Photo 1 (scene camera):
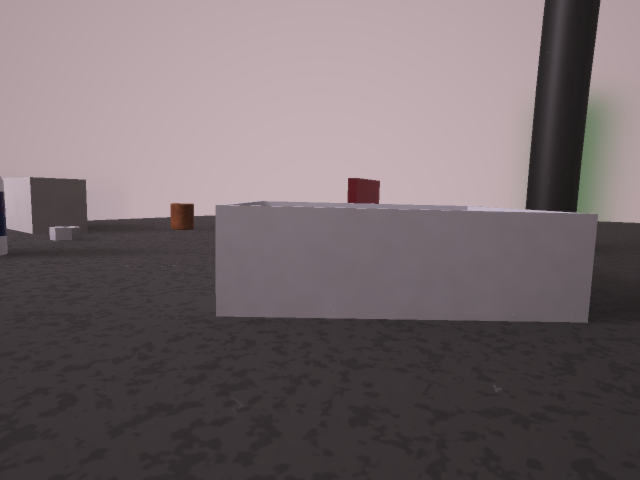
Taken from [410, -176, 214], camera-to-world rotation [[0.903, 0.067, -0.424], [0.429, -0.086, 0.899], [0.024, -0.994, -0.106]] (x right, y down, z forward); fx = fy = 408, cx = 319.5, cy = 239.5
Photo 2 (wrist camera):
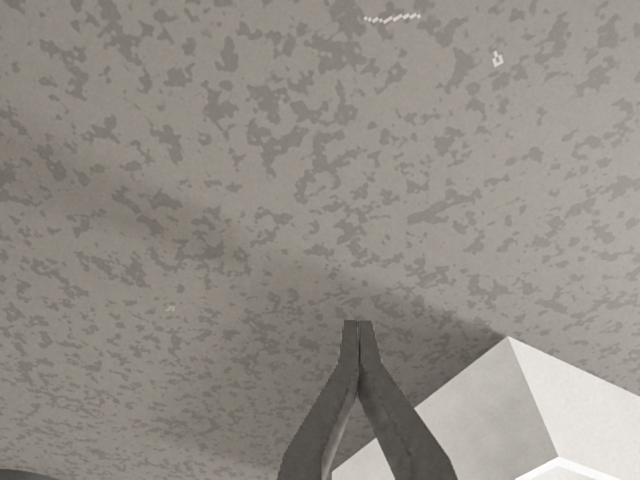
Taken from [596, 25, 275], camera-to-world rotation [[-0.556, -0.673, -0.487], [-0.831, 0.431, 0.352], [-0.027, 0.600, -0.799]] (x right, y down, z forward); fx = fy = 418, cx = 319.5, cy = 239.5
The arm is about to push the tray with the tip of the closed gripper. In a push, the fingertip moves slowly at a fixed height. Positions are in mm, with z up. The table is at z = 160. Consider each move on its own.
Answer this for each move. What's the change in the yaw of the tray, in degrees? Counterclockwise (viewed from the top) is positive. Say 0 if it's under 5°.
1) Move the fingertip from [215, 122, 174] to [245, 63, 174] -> 15
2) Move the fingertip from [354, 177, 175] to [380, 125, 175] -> -19
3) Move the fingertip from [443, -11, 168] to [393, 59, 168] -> 21
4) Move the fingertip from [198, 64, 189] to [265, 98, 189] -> -14
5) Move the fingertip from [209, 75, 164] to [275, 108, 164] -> -23
